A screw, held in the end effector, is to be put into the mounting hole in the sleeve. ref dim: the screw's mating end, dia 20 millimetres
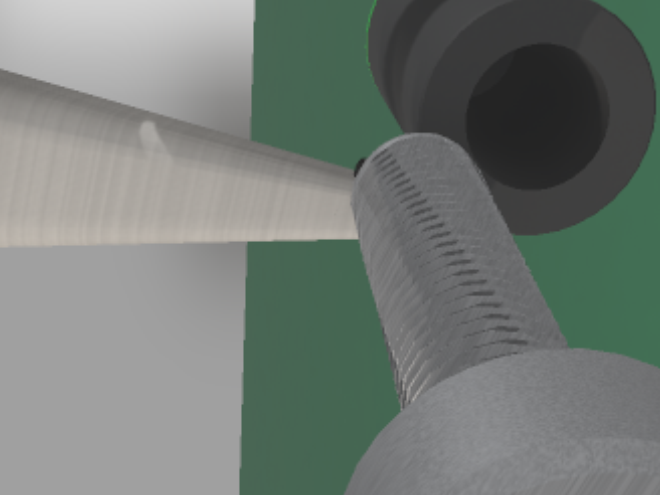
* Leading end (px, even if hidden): (416, 195)
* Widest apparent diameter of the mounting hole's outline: 152 px
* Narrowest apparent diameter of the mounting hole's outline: 138 px
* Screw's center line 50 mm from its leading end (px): (465, 327)
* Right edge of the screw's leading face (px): (477, 194)
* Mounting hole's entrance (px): (537, 118)
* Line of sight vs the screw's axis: 19°
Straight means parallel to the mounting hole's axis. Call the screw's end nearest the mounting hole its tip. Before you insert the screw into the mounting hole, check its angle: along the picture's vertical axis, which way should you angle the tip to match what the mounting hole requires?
Down
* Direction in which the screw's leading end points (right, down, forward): [-0.03, -0.51, 0.86]
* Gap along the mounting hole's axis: 0.7 mm
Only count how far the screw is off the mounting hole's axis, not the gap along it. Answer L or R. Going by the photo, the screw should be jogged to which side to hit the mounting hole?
R
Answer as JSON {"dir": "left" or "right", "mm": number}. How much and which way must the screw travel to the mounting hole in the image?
{"dir": "right", "mm": 17.4}
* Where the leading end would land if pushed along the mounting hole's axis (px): (416, 194)
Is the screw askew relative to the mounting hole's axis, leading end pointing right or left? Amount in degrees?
Right, 1°
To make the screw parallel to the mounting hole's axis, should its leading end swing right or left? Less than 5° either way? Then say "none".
none
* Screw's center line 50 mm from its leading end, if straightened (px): (473, 302)
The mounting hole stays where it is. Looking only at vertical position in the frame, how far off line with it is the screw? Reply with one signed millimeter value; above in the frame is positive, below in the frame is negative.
-10.9 mm
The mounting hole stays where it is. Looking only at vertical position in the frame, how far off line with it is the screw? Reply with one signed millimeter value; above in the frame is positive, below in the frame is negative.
-10.9 mm
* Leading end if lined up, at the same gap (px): (538, 119)
